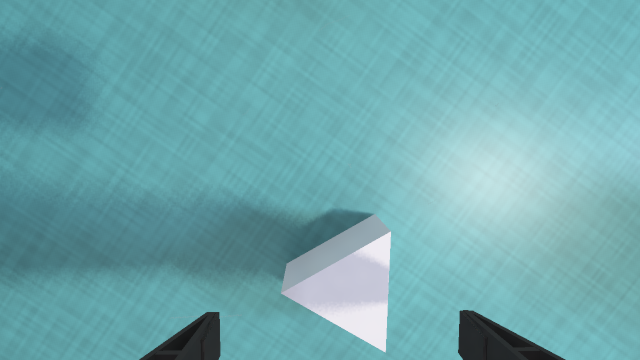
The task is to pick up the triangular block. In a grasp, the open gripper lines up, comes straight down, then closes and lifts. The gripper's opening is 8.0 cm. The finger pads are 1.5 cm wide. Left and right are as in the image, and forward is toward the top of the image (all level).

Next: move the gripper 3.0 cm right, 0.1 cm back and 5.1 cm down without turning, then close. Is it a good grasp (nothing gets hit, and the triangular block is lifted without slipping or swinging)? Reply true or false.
false

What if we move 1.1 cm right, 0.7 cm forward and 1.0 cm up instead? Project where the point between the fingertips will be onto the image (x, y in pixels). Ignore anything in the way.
(379, 326)

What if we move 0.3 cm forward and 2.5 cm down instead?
(335, 293)

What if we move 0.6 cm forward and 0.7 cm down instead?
(339, 307)

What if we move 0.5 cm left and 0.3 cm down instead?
(323, 329)
